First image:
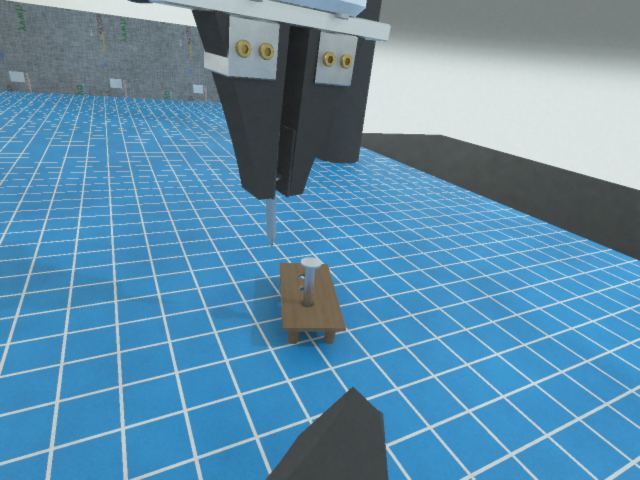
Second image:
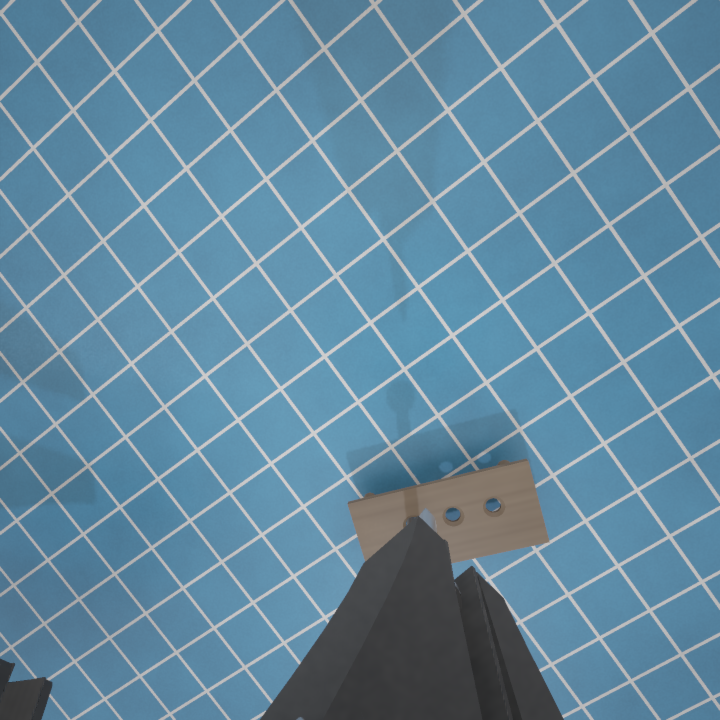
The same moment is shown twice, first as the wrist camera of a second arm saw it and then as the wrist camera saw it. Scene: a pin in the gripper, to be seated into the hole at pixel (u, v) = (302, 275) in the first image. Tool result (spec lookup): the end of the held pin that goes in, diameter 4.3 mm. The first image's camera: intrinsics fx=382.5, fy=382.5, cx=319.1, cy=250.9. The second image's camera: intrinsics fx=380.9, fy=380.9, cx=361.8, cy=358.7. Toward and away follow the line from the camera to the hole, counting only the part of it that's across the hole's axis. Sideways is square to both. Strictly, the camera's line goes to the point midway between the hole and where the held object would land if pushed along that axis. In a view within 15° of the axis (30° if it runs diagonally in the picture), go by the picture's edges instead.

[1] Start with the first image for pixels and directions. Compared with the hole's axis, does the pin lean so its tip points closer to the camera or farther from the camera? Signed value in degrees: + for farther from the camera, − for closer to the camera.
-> +2

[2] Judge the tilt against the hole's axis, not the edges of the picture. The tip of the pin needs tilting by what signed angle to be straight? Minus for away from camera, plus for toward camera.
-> +2°
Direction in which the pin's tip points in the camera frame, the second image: [0.13, -0.07, 0.99]
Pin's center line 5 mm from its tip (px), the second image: [426, 518]
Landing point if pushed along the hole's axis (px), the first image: [269, 294]
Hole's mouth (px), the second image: [494, 506]
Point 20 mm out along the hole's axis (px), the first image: [305, 241]

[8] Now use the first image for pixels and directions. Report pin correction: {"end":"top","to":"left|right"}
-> {"end":"top","to":"right"}

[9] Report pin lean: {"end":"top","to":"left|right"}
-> {"end":"top","to":"left"}

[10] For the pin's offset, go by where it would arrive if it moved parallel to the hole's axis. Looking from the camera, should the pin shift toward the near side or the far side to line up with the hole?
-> Far side
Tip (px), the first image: [271, 246]
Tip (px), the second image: [425, 509]
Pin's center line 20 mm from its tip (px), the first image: [270, 205]
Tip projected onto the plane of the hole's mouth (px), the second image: [418, 468]
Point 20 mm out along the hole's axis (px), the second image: [513, 544]
